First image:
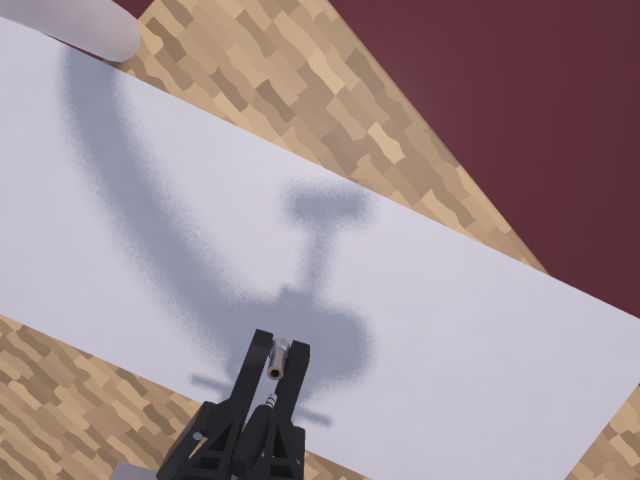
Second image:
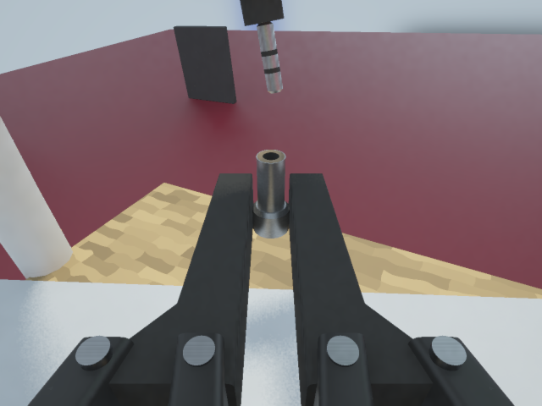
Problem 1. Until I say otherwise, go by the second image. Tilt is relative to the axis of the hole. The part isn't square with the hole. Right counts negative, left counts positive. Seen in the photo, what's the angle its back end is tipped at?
10°
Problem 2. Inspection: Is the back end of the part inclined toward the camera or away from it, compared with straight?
The back end is inclined 8° away from the camera.
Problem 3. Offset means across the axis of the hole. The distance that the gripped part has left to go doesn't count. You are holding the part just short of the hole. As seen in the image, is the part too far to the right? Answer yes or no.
Yes
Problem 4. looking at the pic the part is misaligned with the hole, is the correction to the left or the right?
to the left
